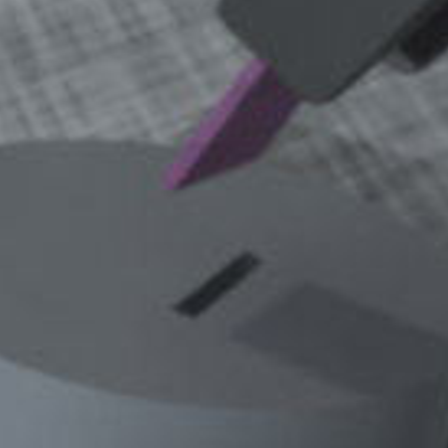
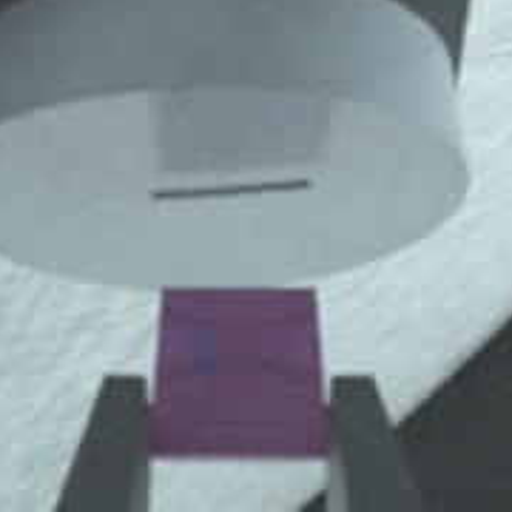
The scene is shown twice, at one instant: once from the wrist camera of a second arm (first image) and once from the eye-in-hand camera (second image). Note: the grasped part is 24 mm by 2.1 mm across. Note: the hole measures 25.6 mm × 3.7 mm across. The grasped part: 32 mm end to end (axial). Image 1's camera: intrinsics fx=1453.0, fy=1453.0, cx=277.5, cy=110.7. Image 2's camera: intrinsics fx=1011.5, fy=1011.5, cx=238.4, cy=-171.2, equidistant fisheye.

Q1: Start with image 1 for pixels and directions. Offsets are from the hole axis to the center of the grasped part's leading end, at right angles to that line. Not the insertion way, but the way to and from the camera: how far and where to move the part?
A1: 1.4 mm closer to the camera

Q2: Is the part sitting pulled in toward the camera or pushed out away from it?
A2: Pushed out away from the camera, 1.4 mm.

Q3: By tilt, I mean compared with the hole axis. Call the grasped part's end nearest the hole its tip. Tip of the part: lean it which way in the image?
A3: Right

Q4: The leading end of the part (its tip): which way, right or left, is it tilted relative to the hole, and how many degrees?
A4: Left, 24°

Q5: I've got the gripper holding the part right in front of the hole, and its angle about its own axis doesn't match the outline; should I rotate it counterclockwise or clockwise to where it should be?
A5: Rotate it 6° counterclockwise.

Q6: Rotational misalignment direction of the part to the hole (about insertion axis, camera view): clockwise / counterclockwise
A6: clockwise

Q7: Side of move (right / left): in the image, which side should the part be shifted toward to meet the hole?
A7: Right

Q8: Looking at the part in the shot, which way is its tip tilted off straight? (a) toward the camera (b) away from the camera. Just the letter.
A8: b

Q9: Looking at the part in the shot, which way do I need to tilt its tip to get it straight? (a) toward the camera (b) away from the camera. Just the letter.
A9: a
